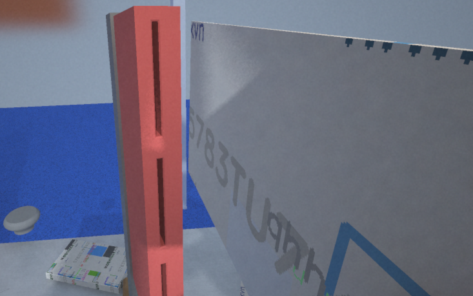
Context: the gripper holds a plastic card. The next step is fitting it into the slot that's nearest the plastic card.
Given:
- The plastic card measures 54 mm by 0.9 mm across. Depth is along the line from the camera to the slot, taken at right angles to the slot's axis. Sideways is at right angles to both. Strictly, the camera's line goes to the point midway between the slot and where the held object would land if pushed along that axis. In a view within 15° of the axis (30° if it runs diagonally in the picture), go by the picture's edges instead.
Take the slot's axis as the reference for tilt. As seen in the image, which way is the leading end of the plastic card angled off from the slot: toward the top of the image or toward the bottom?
top
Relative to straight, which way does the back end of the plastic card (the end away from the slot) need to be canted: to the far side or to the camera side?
Far side
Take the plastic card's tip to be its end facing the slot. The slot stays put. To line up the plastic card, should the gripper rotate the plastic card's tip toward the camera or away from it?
Rotate the tip 5° toward the camera.
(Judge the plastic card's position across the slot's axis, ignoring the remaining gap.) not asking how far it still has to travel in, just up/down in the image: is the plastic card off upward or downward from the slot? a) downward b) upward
a
